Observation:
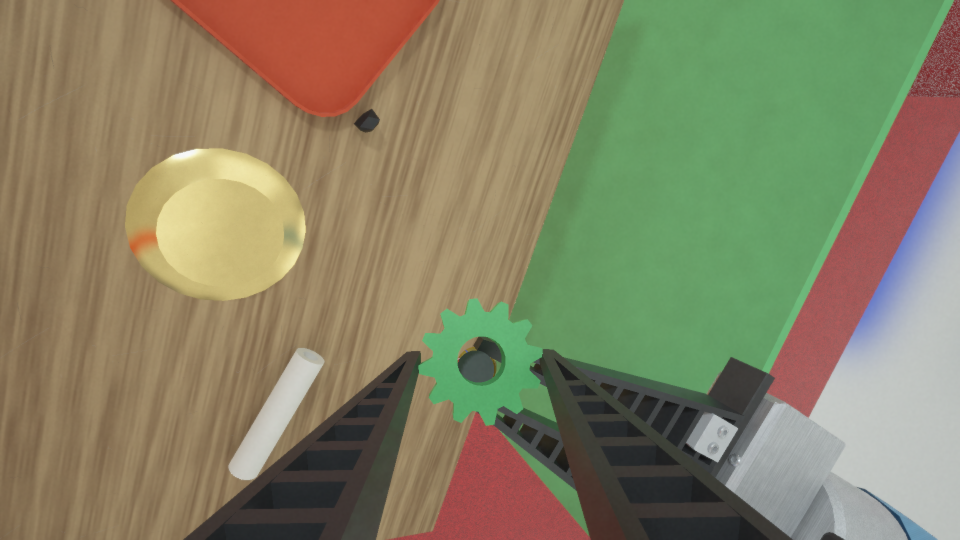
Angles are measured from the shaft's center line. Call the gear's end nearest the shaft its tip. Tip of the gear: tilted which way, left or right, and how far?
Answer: 5° to the left
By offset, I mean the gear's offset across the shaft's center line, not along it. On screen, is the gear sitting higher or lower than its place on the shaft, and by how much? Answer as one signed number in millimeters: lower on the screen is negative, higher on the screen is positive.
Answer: +3 mm
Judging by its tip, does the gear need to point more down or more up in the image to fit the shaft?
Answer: down
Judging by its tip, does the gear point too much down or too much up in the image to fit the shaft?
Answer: up
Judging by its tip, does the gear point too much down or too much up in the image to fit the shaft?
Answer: up
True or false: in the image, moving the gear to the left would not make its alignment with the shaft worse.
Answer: True
